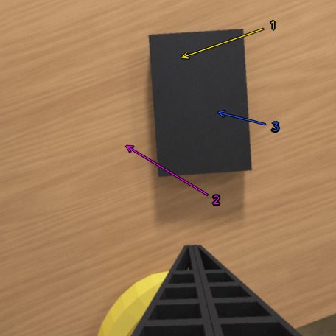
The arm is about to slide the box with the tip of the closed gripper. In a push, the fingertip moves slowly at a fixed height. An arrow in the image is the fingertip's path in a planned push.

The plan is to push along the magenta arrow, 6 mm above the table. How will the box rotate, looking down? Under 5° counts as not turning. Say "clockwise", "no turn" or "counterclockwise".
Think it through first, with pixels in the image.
The push goes from [207, 194] to [126, 146].
In the image, it goes mostly left.
The center of mass is at [199, 105].
The push's line passes below the center of mass.
Pushing left, below the center of mass, turns it clockwise.
Answer: clockwise
